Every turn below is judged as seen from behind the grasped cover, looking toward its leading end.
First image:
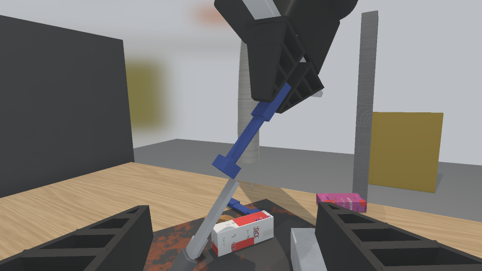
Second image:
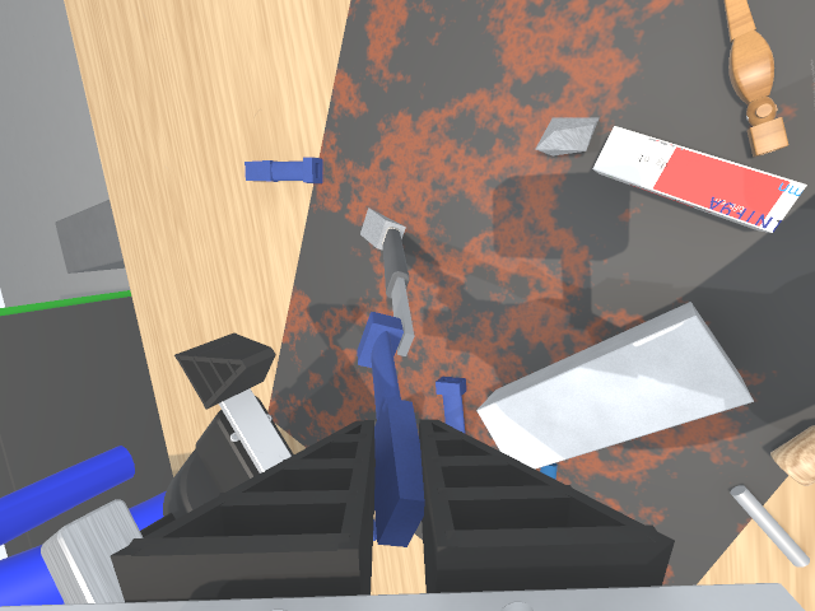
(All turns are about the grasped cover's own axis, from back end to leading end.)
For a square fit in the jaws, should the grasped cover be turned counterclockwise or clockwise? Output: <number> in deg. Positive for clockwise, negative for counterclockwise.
-19

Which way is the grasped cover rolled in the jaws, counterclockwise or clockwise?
clockwise
